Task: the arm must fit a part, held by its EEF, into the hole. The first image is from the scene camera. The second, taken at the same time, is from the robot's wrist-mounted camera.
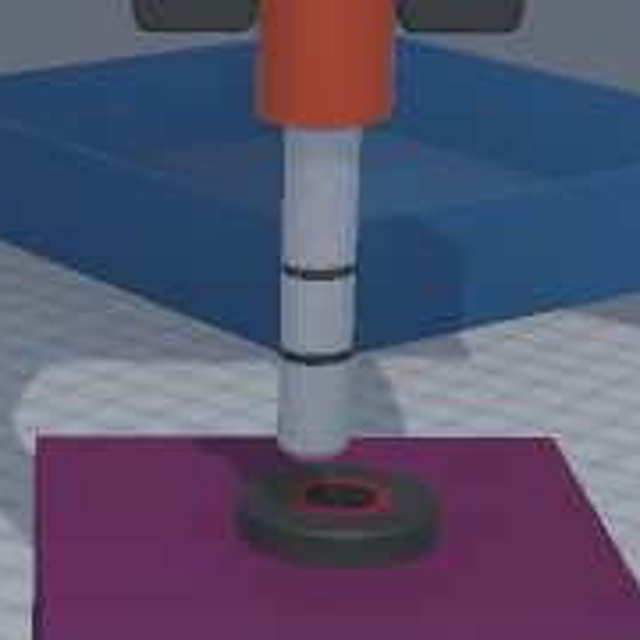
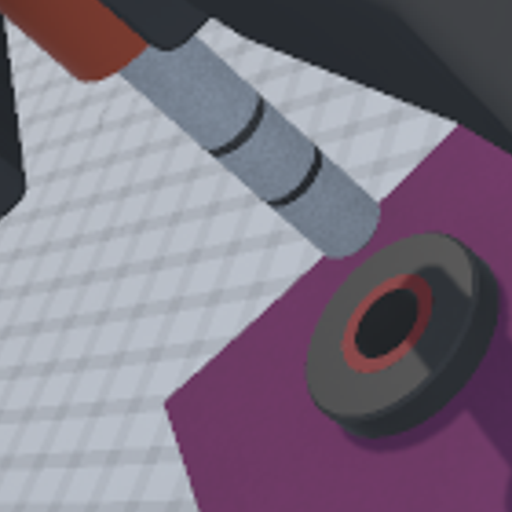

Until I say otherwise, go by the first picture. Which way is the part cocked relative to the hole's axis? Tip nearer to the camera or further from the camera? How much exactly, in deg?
0 degrees

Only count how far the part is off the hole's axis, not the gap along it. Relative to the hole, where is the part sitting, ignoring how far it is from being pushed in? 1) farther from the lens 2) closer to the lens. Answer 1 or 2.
2

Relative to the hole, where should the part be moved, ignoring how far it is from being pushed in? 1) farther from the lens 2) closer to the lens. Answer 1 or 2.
1

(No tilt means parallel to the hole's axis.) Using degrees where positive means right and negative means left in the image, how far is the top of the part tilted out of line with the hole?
-2°
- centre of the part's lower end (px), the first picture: x=312, y=452
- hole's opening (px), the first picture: x=339, y=496
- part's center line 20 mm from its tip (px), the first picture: x=319, y=230
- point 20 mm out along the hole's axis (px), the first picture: x=355, y=284
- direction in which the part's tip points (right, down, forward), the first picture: [0.03, 0.88, 0.47]
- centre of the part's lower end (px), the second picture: x=356, y=233
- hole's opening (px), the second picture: x=387, y=323
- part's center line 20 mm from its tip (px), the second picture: x=207, y=99
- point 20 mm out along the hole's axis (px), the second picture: x=234, y=201
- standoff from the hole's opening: 6.0 mm
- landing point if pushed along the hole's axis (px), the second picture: x=398, y=268
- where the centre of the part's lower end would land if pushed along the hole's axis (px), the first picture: x=308, y=514
